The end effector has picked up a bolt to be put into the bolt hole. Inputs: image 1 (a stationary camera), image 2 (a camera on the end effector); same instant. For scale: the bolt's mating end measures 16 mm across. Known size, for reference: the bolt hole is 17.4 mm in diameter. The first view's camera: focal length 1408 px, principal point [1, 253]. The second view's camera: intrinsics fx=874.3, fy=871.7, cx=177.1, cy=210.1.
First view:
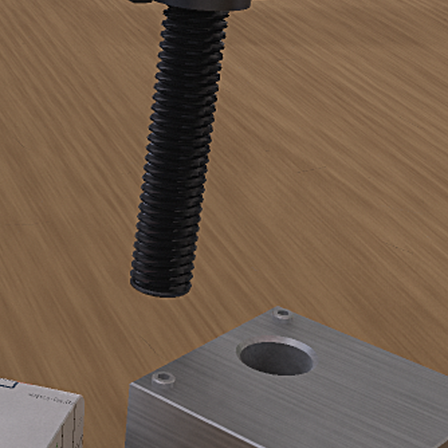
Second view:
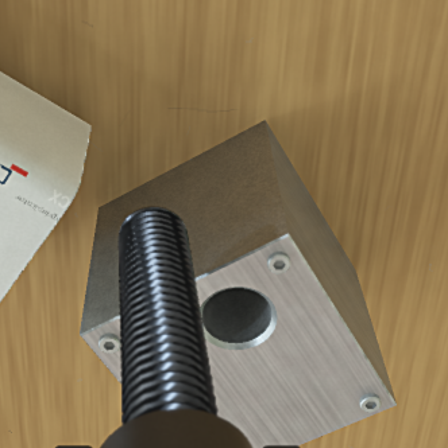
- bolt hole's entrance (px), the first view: [277, 355]
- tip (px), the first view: [159, 286]
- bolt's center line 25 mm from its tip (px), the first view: [172, 193]
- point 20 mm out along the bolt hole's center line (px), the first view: [286, 280]
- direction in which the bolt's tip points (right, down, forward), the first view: [-0.08, 0.93, 0.36]
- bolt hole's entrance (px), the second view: [237, 319]
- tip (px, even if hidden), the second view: [153, 235]
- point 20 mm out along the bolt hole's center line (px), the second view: [242, 373]
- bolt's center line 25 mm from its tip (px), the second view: [158, 297]
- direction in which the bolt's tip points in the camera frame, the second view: [-0.07, -0.46, 0.88]
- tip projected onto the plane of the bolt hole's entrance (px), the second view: [153, 221]
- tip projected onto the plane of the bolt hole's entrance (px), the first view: [157, 308]

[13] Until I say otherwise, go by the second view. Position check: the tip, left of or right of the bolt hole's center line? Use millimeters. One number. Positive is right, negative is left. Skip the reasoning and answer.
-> -19.1

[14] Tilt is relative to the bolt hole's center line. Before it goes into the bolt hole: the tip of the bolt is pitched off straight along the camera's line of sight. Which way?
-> Away from the lens

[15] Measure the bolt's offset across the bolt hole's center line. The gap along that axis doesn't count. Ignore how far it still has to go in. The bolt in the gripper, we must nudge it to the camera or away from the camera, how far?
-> Away from the camera, 29.3 mm.

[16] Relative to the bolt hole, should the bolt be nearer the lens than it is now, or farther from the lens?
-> Farther

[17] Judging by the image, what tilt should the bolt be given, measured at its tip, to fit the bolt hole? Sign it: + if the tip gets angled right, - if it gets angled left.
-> 4°

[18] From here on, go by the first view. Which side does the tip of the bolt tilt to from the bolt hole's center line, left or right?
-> left

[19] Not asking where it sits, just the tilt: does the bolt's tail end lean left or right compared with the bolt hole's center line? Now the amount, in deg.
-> 2 degrees right
